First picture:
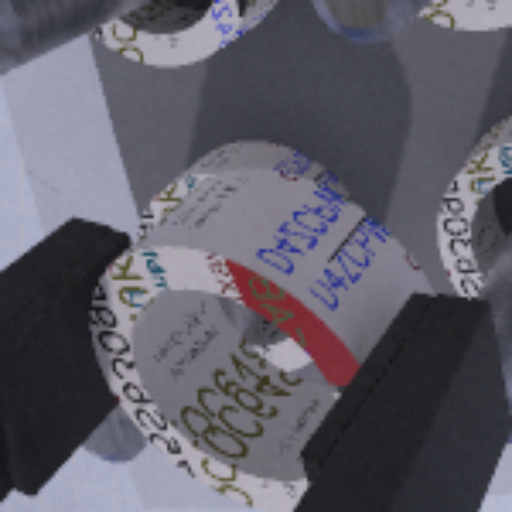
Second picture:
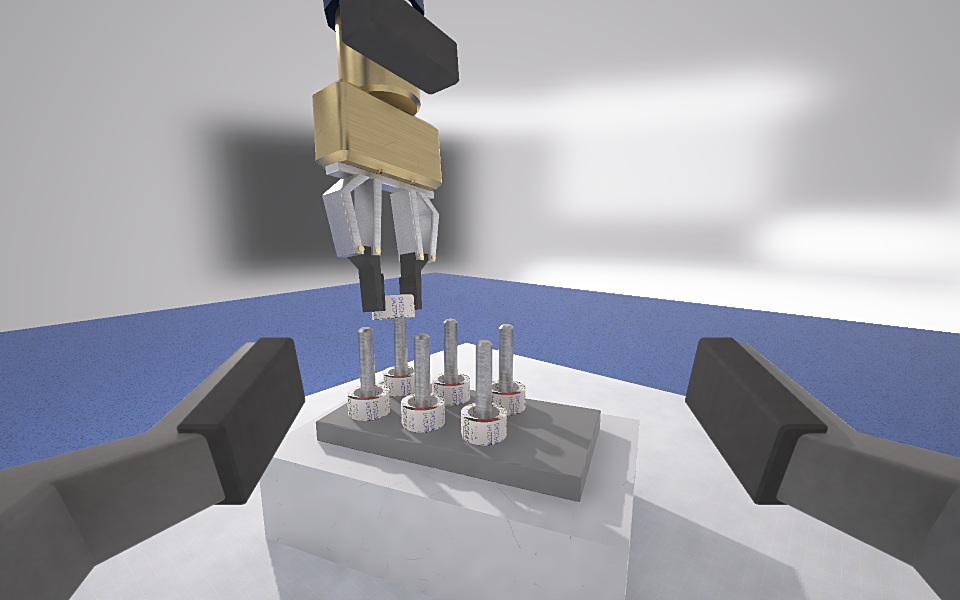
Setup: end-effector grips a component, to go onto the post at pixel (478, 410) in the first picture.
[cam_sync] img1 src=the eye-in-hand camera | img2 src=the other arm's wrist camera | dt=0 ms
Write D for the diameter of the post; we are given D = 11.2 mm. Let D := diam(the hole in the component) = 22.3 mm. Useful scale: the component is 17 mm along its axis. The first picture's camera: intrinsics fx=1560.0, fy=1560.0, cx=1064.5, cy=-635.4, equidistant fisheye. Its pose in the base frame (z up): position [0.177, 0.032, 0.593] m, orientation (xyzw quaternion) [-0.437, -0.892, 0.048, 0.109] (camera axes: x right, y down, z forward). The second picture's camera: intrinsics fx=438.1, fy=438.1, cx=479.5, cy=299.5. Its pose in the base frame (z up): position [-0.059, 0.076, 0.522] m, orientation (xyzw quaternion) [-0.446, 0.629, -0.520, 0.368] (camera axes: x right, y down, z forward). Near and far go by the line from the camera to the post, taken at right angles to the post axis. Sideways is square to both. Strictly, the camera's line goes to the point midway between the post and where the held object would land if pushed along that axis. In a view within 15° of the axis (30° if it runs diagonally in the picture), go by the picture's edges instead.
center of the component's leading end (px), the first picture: (305, 300)
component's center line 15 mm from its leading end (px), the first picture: (240, 380)
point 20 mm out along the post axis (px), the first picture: (438, 501)
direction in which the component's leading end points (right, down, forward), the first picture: [0.00, 0.00, 1.00]
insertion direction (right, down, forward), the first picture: [-0.15, 0.18, 0.97]
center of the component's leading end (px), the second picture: (393, 318)
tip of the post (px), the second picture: (365, 328)
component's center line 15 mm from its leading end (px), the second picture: (392, 298)
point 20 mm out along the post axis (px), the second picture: (363, 301)
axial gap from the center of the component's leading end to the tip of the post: 0.0061 m
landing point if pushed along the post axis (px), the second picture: (394, 326)
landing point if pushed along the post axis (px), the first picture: (322, 279)

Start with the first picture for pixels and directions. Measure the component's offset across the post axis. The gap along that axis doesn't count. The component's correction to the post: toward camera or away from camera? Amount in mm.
Away from camera, 4.0 mm.

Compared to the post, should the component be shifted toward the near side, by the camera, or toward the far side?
Toward the far side, 4.0 mm.

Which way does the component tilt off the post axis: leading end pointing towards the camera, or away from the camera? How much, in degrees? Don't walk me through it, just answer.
towards, 13°

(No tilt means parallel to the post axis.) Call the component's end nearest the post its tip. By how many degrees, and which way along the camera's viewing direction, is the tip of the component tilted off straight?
13° toward the camera

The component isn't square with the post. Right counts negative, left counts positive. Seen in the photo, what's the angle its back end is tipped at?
2°

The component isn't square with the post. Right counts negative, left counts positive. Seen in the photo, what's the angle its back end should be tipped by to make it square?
-2°
